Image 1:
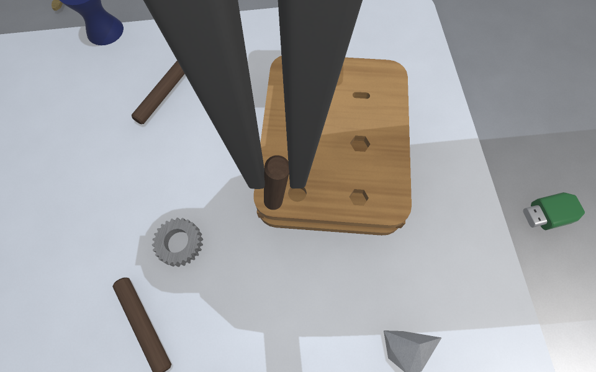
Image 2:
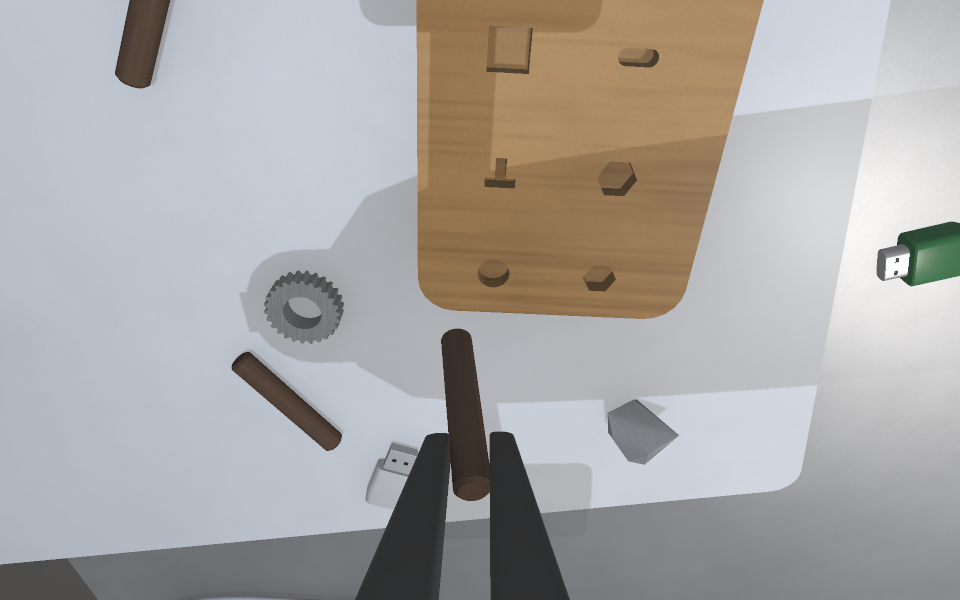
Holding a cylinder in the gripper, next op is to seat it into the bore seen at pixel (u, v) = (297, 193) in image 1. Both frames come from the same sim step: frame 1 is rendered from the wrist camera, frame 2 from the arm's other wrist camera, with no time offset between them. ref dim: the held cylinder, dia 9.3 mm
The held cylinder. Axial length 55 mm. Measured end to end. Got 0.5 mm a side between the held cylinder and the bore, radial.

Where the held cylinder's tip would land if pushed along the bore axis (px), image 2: [458, 304]
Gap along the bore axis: 19.0 mm
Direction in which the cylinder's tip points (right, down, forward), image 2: [-0.11, -0.61, 0.79]
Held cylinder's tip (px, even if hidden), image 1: [273, 201]
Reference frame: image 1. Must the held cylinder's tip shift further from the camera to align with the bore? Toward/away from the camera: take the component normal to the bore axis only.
Yes
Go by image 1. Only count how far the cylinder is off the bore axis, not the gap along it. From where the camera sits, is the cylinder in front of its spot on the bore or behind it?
in front
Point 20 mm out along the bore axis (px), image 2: [494, 307]
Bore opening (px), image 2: [493, 273]
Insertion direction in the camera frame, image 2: [0.00, -0.53, 0.85]
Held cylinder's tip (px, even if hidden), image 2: [456, 337]
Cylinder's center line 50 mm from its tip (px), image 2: [471, 475]
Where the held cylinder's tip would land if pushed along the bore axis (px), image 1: [275, 212]
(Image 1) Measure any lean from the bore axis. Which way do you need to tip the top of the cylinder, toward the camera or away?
away
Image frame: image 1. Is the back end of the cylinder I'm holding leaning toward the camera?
Yes.
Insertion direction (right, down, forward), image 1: [0.01, 0.36, 0.93]
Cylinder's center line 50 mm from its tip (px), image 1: [276, 170]
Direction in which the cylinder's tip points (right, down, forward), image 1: [-0.10, 0.26, 0.96]
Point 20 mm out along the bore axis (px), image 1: [296, 179]
